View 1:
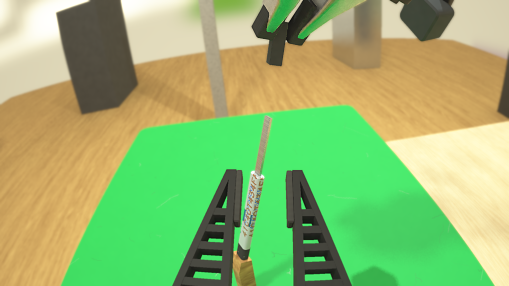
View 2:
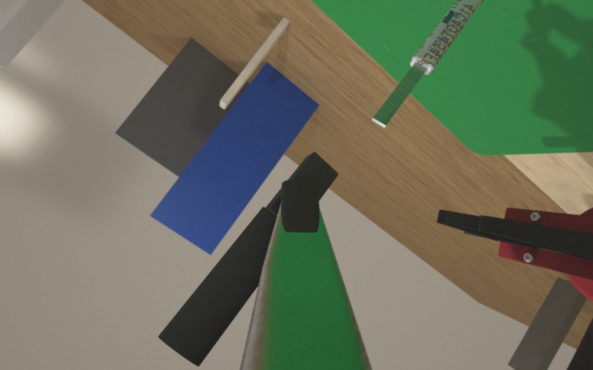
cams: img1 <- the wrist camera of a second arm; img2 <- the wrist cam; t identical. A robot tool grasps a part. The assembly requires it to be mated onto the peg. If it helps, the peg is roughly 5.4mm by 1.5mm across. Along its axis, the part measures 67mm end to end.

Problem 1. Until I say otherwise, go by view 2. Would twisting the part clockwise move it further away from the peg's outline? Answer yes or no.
Yes
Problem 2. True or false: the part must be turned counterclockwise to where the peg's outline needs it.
True
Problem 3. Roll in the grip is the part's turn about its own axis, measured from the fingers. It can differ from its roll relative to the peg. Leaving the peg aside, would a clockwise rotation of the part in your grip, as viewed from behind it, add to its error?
Yes
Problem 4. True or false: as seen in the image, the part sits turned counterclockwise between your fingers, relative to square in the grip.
False
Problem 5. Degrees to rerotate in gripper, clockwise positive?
-23°
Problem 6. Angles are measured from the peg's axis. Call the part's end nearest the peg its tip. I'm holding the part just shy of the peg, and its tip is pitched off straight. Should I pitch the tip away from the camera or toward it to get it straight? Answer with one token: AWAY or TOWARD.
AWAY
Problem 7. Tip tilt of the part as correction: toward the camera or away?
As correction, the tip should be tilted 2° away from the camera.
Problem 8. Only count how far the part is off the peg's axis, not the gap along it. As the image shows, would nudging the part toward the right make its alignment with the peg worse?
No
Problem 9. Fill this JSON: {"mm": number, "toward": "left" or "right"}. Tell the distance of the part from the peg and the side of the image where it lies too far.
{"mm": 6.5, "toward": "left"}
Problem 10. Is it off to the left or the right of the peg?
left
